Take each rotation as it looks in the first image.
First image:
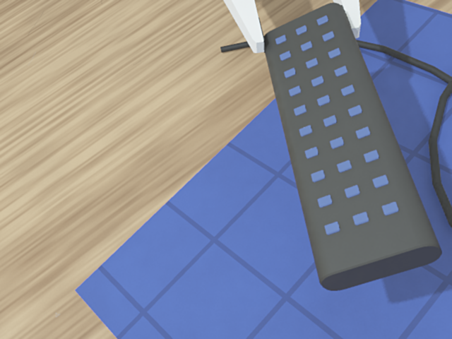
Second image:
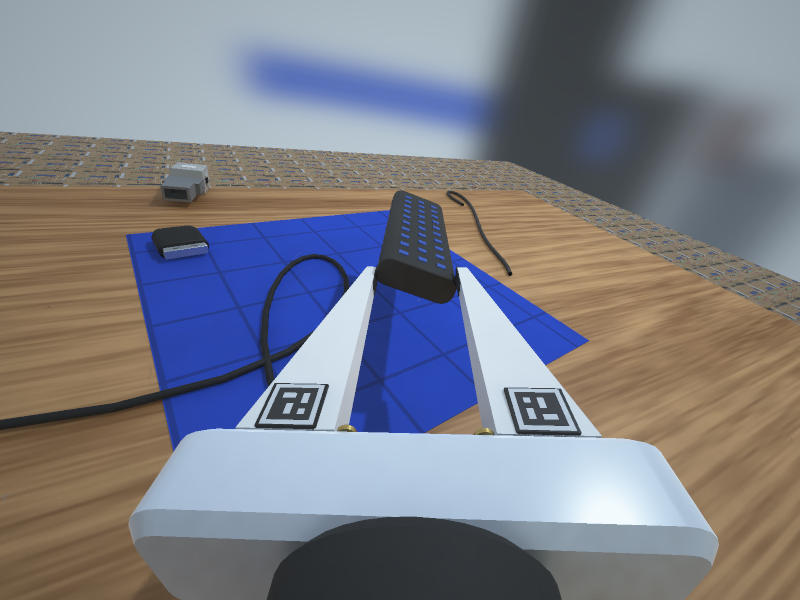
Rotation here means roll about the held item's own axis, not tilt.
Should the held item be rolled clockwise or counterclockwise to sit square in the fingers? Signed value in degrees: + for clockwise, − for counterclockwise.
21.4
